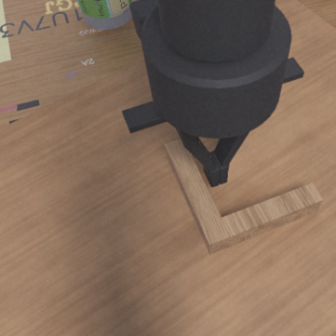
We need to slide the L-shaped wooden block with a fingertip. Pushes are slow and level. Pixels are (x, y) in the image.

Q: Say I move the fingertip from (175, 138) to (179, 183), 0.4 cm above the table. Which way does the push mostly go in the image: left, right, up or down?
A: down

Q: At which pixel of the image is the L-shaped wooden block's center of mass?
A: (228, 203)

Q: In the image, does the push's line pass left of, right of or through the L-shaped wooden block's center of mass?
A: Left of it

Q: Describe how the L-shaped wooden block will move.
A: It slides, and turns counterclockwise by about 15° (seen from above).
